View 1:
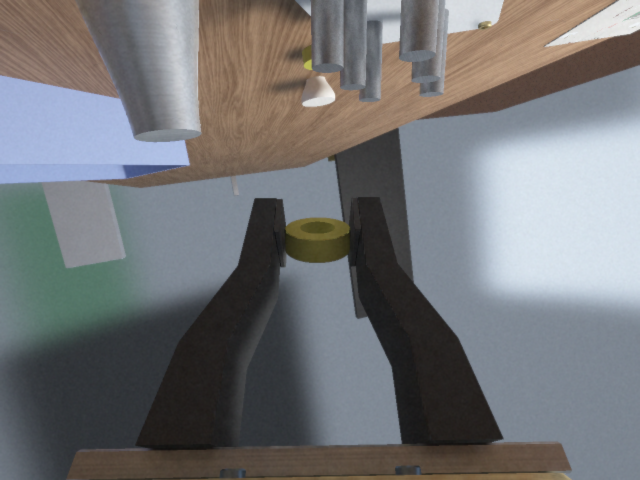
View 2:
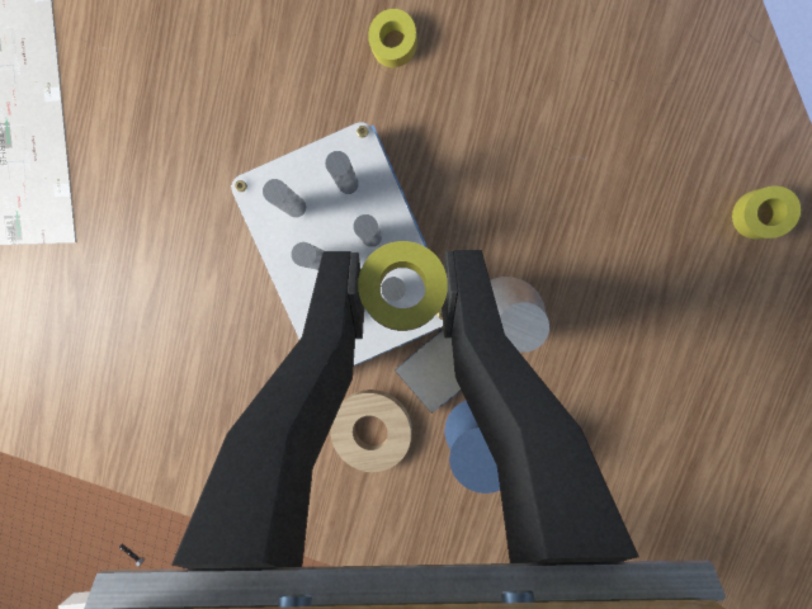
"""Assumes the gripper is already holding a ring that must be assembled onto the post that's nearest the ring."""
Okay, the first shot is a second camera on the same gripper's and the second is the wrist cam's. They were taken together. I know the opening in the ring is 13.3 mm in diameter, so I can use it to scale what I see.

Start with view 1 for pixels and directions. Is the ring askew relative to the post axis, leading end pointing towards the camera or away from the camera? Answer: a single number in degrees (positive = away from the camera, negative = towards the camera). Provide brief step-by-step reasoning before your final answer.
Leading end at (317, 227)
10 mm back along its center line: (317, 251)
If it were straight, that would be at (317, 252)
The difference has a component of 1.1 px away from the camera
At about 0.67 px/mm, that's 1.1 / 0.67 = 1.6 mm
Its back end leans asin(1.6 / 10) = 9° that way, so its leading end points towards the camera
Answer: -9
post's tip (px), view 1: (327, 68)
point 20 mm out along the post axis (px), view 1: (327, 129)
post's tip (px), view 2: (393, 289)
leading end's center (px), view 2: (402, 289)
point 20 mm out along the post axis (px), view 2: (392, 289)
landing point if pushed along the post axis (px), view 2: (402, 289)
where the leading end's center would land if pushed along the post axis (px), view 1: (315, 68)
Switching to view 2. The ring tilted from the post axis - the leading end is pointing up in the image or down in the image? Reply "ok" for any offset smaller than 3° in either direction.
down
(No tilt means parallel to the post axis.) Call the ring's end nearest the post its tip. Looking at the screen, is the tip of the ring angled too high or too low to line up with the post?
Too low
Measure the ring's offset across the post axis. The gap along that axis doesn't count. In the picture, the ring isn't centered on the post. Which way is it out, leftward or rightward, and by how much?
Rightward, 4.1 mm
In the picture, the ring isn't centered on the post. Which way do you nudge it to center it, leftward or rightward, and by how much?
Leftward, 4.1 mm
